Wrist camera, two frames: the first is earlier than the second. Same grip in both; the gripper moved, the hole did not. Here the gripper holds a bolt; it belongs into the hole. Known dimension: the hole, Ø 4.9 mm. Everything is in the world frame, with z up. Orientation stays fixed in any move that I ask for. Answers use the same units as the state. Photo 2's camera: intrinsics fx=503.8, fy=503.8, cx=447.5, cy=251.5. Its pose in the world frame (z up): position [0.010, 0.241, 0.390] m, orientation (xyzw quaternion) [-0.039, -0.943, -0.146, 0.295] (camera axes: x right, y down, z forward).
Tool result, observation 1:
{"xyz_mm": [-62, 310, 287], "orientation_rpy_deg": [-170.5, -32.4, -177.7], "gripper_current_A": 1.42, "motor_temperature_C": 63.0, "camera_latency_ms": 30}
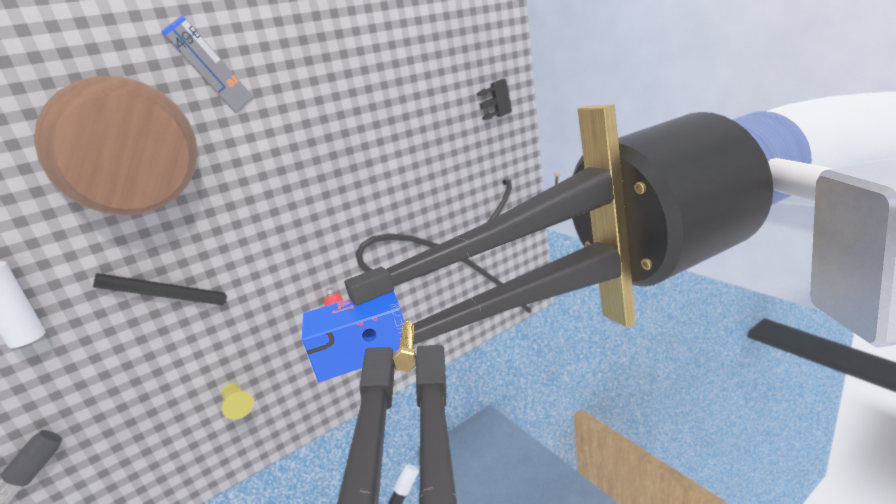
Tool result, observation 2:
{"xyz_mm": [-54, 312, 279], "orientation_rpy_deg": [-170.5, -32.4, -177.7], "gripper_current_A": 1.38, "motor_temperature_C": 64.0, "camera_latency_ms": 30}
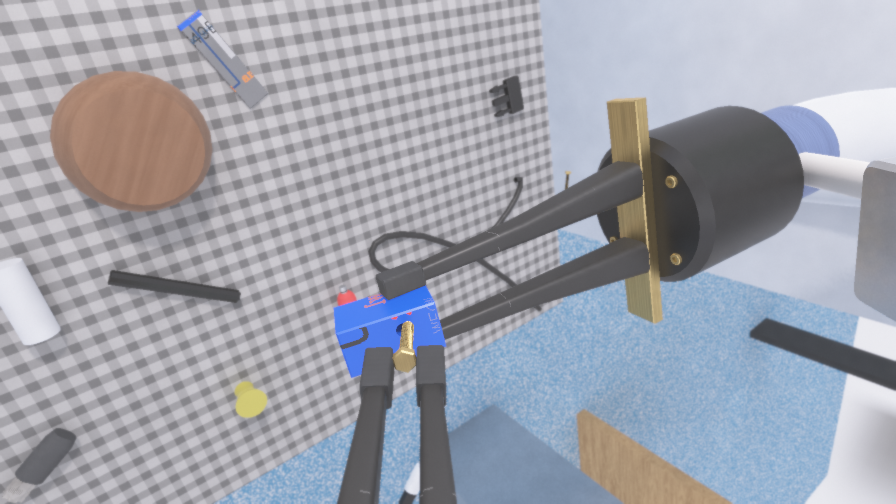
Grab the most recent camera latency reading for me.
30 ms
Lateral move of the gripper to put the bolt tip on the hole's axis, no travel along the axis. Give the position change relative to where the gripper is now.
[1, 3, 0]
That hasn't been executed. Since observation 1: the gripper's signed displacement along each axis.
[8, 2, -8]
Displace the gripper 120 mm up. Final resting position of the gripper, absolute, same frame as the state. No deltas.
[-54, 312, 399]
